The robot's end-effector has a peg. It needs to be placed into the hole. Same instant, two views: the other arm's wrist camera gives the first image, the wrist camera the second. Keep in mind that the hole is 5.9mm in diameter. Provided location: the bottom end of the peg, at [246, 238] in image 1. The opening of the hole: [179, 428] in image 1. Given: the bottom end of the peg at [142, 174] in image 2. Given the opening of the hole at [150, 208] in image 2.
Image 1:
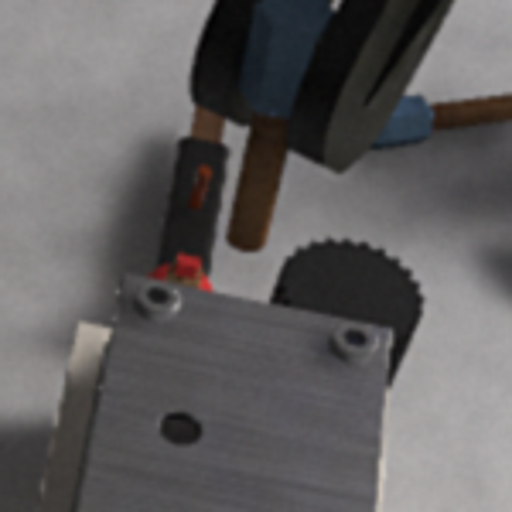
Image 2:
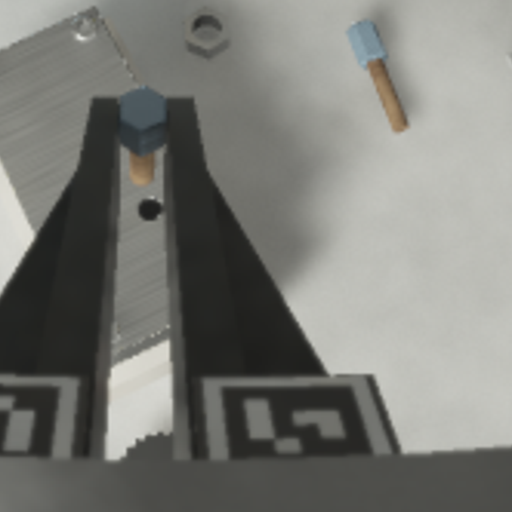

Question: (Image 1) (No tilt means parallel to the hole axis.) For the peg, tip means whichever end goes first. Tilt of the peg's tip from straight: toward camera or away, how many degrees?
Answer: Toward, 2°
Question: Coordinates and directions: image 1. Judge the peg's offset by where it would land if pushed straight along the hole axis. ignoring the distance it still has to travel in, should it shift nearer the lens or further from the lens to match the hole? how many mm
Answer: nearer the lens, 3.2 mm
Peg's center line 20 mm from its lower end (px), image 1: [275, 111]
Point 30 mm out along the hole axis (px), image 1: [228, 276]
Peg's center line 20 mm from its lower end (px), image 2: [142, 138]
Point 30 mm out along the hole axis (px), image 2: [141, 165]
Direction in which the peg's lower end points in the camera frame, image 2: [-0.02, 0.42, 0.91]
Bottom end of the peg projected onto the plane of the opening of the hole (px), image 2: [152, 221]
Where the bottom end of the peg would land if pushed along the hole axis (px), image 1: [189, 412]
